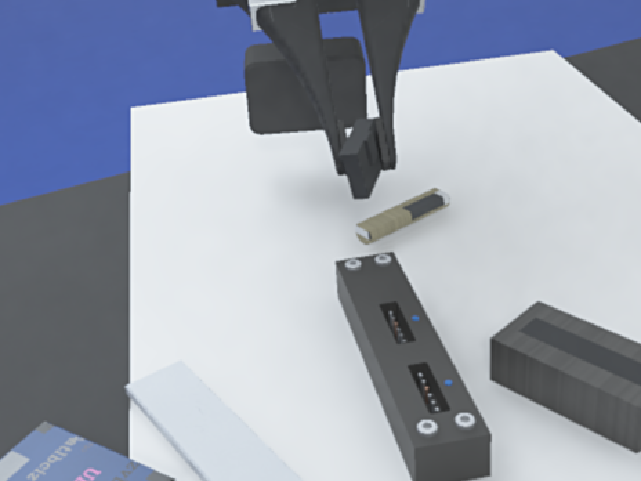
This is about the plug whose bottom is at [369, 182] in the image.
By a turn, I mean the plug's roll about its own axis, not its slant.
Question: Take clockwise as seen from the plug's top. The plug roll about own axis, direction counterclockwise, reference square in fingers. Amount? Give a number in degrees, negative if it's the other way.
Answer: -22
